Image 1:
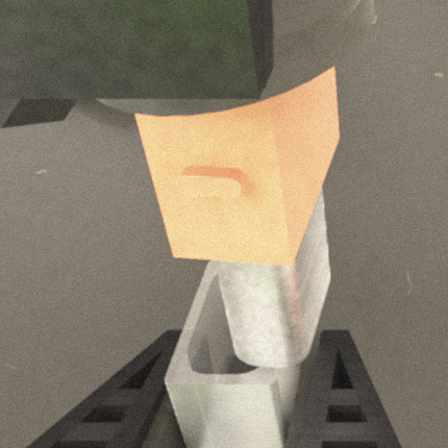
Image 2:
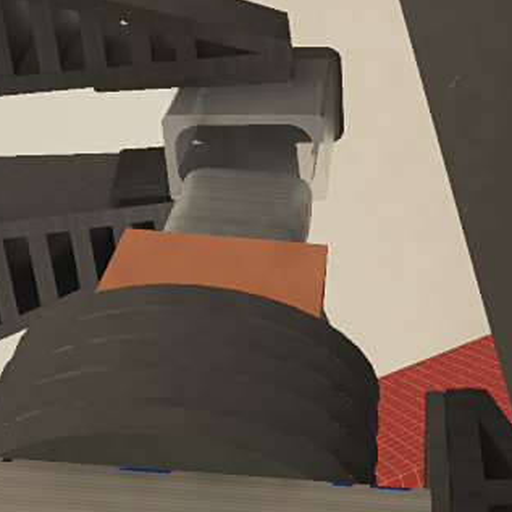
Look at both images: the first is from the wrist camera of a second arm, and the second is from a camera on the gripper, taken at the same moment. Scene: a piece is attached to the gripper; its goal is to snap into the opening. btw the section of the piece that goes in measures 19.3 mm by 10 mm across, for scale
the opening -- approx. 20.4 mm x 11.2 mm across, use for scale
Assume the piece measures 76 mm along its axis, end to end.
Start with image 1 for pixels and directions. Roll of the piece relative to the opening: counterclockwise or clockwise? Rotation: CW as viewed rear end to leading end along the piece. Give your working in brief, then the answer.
Across its leading end, its midline runs from (252, 311) to (319, 317)
Matched to the opening, that would run from (252, 314) to (320, 314)
So it's rolled about 6° clockwise
Answer: clockwise

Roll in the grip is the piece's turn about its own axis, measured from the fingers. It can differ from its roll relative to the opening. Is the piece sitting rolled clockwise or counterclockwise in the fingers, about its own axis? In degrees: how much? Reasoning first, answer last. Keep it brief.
Across its leading end, its midline runs from (252, 311) to (319, 317)
Square in the fingers, that would run from (252, 314) to (320, 314)
So it's rolled about 6° clockwise
Answer: 6 degrees clockwise

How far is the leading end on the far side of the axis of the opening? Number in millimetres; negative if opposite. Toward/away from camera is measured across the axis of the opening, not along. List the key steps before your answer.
Image 1: leading end at (286, 314), opening at (239, 315)
Image 2: leading end at (248, 198), opening at (245, 159)
Let g be the gap along the axis, d the offset away from image 1's camera, and s the offset to the right in image 1
s ≈ 6.3 mm
In image 1 it looks -1.5 mm out along the axis: 0.71 g + 0.7 d - 0.03 s = -1.5
In image 2 it looks 5.6 mm out along the axis: 0.47 g - 0.53 d + 0.7 s = 5.6
Solving: g = 0.2 mm, d = -2.1 mm
Answer: -2.1

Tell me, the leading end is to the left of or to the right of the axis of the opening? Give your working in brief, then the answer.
Leading end at (286, 314), opening at (239, 315)
Gap along the axis ≈ 0.2 mm
Pushed straight in, it lands at (286, 315)
Its miss has a component of 46.1 px right
Scale that way ≈ 7.36 px/mm
Offset = 46.1 / 7.36 = 6.3 mm
Answer: right
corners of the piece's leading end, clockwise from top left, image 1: (270, 267), (332, 272), (304, 370), (231, 363)
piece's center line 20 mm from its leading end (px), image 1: (268, 199)
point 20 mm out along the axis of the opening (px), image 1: (215, 200)
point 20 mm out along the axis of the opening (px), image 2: (224, 228)
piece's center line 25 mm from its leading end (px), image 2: (222, 293)
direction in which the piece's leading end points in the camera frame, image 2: [0.01, -0.45, 0.89]
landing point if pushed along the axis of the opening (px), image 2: (248, 198)

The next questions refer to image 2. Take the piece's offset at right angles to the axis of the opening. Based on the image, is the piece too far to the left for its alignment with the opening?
No

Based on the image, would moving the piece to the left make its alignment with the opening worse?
No
